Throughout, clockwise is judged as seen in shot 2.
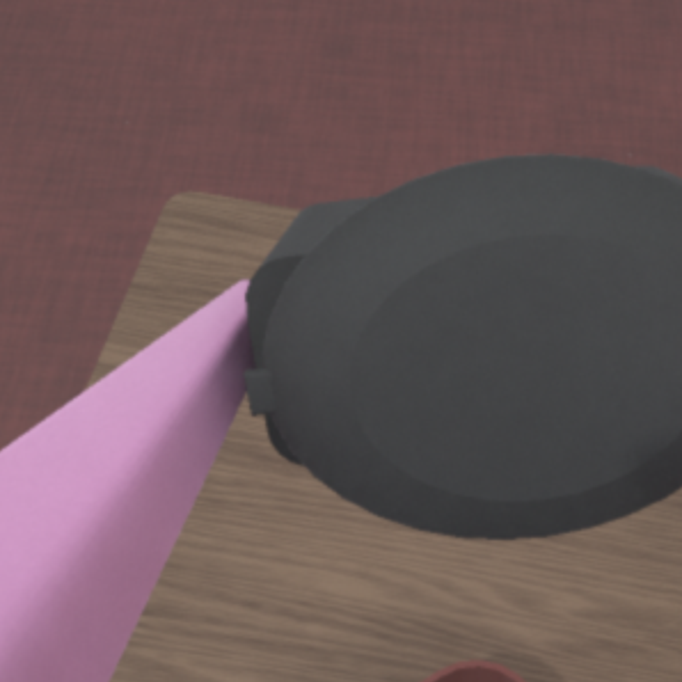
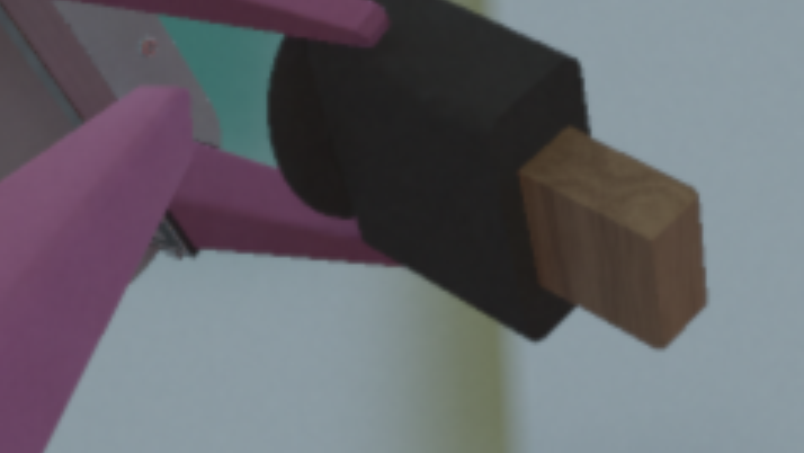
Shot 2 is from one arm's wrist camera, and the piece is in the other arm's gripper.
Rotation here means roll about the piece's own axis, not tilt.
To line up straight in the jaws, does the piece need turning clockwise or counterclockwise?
Counterclockwise

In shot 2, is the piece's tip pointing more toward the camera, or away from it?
Toward
